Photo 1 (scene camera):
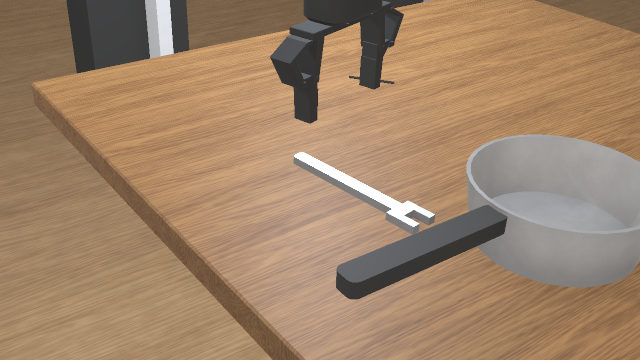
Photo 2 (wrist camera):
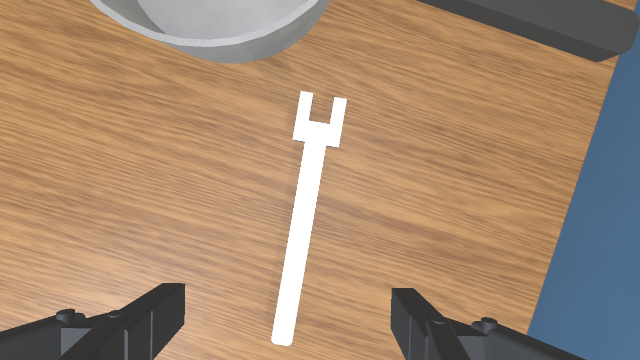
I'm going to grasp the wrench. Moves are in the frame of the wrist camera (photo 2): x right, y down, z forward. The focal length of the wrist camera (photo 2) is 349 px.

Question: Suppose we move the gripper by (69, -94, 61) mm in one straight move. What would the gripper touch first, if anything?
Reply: Nothing
